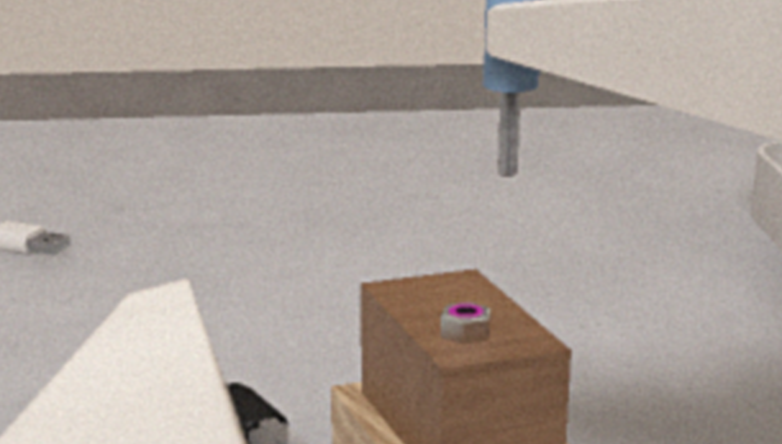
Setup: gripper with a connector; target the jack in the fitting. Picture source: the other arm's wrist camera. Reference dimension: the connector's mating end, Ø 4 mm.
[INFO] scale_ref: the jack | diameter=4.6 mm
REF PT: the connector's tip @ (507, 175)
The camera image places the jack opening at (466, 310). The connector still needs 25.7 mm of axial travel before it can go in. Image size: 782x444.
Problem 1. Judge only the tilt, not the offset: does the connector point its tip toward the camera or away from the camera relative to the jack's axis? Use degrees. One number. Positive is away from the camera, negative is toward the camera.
0
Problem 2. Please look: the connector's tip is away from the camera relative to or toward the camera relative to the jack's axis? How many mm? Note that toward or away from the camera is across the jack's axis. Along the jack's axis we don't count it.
9.5 mm away
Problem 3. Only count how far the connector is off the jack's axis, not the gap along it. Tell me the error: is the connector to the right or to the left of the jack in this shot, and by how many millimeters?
To the right, 7.5 millimeters
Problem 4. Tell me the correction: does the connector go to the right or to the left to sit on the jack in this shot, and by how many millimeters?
To the left, 7.5 millimeters
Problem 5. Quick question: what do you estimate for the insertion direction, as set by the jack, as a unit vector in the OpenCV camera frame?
[0.00, 0.90, 0.45]
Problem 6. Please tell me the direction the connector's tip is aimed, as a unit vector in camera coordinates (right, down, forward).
[0.00, 0.90, 0.45]
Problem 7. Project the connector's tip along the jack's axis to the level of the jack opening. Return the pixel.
(502, 294)
